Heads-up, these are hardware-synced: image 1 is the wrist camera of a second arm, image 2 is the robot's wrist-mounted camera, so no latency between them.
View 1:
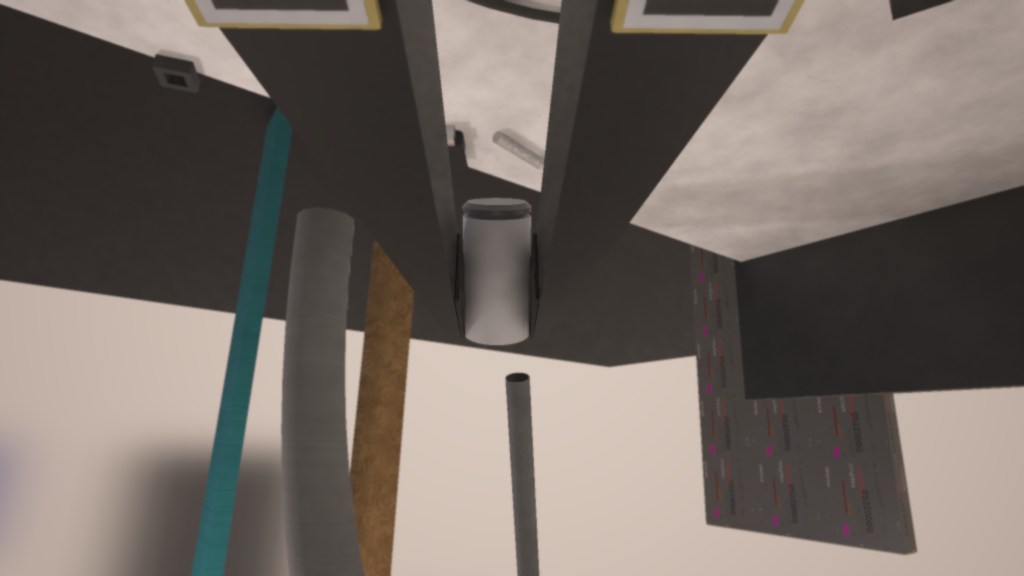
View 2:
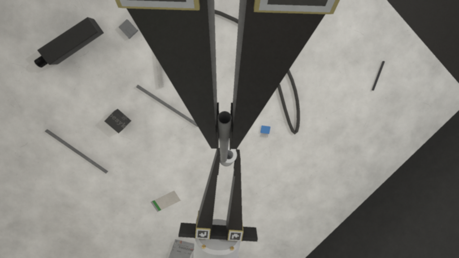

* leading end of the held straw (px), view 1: [517, 377]
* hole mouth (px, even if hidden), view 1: [496, 333]
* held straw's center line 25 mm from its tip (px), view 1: [522, 463]
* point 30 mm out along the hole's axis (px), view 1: [497, 435]
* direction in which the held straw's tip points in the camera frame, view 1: [-0.05, -0.96, -0.26]
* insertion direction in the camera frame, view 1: [0.01, -0.96, -0.27]
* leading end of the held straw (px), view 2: [223, 159]
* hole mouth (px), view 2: [228, 154]
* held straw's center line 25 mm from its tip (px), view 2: [223, 155]
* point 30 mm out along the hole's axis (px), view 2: [231, 149]
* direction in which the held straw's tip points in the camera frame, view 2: [-0.02, 0.25, 0.97]
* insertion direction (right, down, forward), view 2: [-0.09, 0.25, 0.96]
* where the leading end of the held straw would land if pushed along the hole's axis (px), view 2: [223, 160]
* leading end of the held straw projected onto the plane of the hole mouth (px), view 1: [517, 342]
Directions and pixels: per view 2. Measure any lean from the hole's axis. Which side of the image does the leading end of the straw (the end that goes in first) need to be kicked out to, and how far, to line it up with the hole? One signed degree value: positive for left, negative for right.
3.5°
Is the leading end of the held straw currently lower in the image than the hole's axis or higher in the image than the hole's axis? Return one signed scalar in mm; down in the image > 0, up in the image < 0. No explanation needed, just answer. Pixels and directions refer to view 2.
+6
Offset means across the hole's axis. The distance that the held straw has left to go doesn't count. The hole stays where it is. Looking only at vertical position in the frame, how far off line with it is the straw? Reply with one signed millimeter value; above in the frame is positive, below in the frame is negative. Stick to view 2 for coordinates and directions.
-6 mm
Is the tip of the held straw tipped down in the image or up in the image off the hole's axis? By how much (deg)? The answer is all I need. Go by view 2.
0.2° up
